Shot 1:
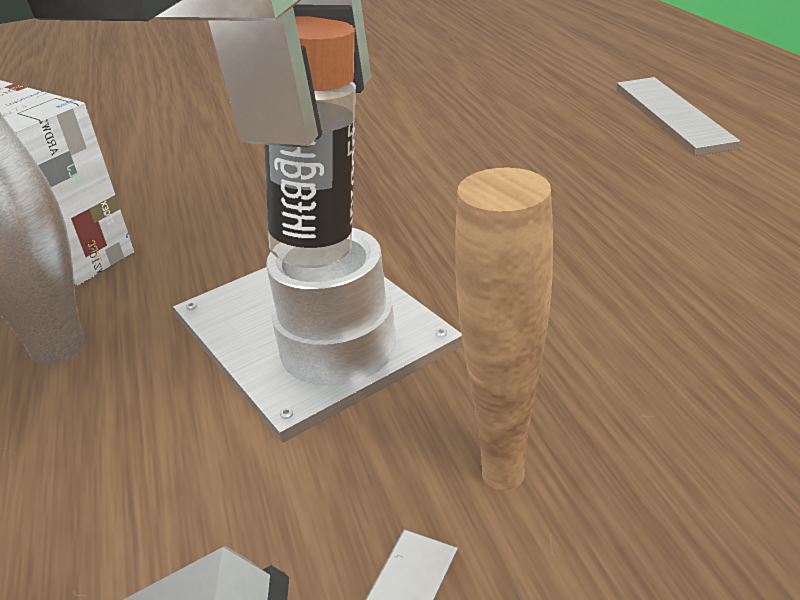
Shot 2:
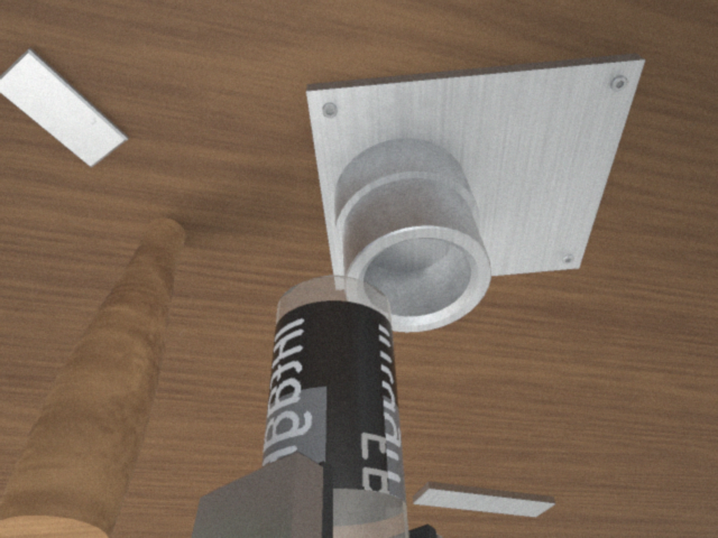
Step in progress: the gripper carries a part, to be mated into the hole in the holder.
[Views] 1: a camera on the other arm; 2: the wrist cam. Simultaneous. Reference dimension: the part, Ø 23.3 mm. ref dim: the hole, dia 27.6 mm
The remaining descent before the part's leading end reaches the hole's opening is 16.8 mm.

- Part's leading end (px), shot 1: (310, 250)
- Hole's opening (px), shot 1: (323, 254)
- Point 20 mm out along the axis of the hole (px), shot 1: (314, 200)
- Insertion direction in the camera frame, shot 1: [0.08, 0.80, 0.59]
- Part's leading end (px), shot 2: (334, 303)
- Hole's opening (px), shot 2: (418, 285)
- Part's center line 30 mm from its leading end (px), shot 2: (333, 448)
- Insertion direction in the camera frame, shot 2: [-0.05, -0.68, 0.73]
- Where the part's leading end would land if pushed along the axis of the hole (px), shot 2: (333, 251)
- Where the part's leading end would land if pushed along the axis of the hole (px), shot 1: (318, 298)
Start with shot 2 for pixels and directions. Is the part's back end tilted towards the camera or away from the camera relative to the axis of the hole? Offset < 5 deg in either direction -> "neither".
Away
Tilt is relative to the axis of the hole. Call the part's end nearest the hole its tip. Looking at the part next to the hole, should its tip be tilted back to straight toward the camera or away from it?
Its tip should be tilted back away from the camera.
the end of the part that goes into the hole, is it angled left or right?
right
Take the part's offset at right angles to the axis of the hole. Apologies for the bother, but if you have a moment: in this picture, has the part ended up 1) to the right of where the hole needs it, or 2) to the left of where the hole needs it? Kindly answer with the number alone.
2
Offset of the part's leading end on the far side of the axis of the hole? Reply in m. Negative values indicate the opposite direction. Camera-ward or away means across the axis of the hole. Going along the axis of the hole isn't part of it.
-0.014
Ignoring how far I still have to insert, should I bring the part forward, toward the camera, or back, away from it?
I should bring it back.
